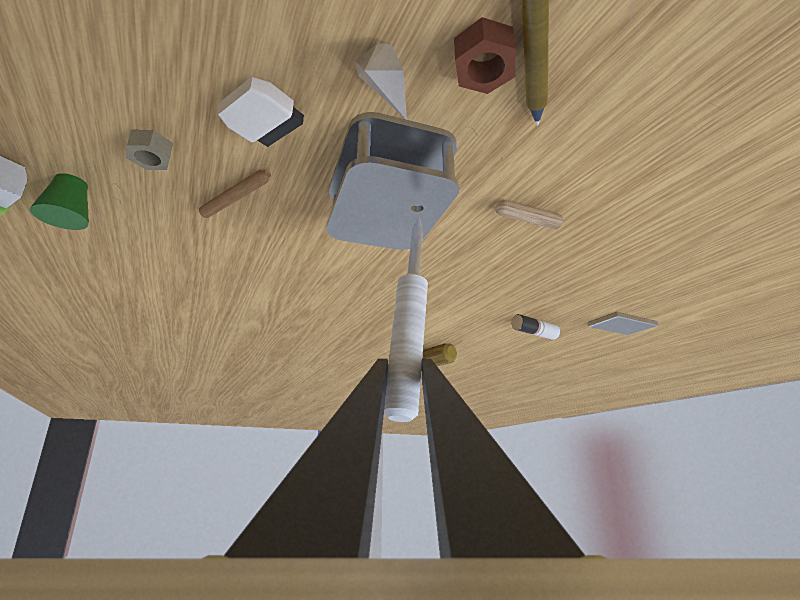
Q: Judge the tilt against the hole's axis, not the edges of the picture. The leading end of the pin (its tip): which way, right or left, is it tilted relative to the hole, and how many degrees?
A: Right, 5°
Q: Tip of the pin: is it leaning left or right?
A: Right.
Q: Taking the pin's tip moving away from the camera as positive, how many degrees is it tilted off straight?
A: 8°
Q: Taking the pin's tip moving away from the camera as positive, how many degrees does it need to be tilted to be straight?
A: -8°
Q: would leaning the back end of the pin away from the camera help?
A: yes
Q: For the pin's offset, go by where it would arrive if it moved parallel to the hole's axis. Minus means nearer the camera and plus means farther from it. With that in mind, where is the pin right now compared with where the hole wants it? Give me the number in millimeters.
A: -3.2 mm
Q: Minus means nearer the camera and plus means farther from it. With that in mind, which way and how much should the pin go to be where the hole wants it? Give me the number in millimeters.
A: +3.2 mm
